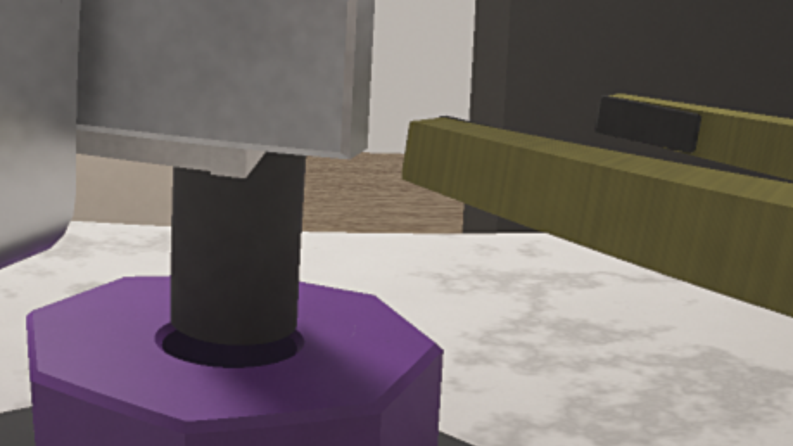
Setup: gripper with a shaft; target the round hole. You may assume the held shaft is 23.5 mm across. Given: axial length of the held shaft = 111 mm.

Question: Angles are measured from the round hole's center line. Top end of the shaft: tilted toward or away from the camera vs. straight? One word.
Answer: toward

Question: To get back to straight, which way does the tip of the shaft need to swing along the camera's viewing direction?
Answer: Toward the camera

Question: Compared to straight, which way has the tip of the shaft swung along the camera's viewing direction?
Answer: Away from the camera

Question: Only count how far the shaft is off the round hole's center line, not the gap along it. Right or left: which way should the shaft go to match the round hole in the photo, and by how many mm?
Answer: Left, 1 mm

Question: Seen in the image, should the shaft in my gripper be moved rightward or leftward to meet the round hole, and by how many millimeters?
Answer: Leftward, 1 mm

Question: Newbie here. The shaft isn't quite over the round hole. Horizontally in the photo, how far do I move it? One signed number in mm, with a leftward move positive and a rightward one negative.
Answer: +1 mm

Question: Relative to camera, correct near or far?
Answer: Near

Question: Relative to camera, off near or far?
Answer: Far

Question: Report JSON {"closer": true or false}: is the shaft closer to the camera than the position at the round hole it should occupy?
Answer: {"closer": false}
